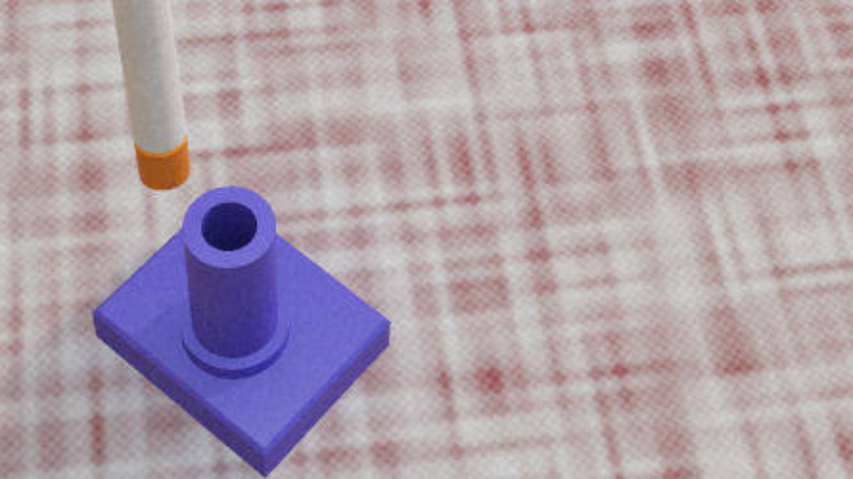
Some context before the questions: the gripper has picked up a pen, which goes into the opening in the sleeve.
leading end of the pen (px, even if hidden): [165, 174]
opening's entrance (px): [229, 226]
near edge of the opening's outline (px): [231, 251]
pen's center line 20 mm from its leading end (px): [152, 86]
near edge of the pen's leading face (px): [166, 189]
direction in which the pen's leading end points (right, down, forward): [-0.01, 0.72, 0.69]
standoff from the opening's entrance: 0.34 cm
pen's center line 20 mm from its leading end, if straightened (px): [157, 101]
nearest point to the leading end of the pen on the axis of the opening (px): [228, 214]
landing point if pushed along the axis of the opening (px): [166, 186]

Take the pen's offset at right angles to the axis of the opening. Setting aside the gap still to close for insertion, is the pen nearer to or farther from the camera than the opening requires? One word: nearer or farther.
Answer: farther

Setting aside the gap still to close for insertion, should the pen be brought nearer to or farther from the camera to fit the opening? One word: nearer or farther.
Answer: nearer

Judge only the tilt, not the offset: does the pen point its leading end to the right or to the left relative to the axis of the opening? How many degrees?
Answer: right, 1°

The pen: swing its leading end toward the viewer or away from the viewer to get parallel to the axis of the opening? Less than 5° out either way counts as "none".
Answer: away

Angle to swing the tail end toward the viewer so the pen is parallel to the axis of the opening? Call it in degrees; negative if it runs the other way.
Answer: 8

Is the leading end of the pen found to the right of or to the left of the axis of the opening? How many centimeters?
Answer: left, 0.90 cm

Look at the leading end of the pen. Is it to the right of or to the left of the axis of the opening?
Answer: left
